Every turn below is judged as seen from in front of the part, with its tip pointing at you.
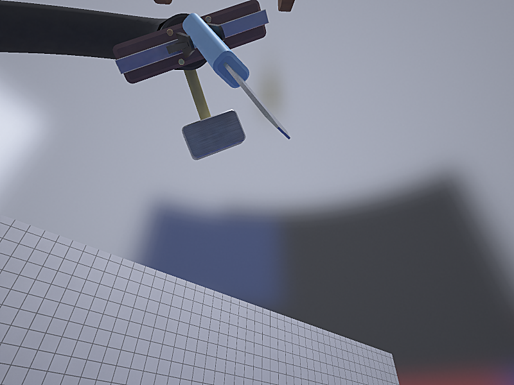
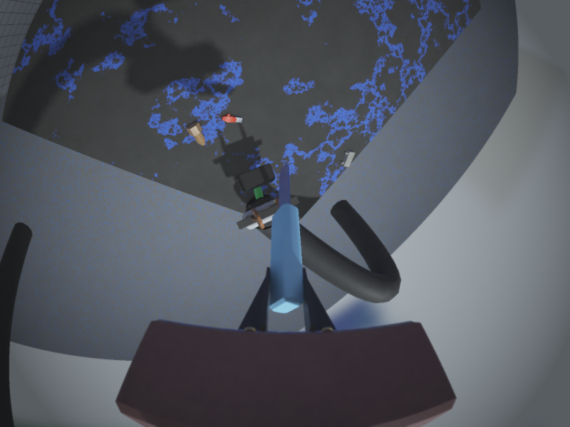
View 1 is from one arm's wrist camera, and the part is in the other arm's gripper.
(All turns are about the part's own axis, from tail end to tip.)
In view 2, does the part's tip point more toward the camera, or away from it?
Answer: Away
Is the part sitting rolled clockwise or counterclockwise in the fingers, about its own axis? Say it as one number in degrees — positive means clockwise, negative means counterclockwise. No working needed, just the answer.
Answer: -30
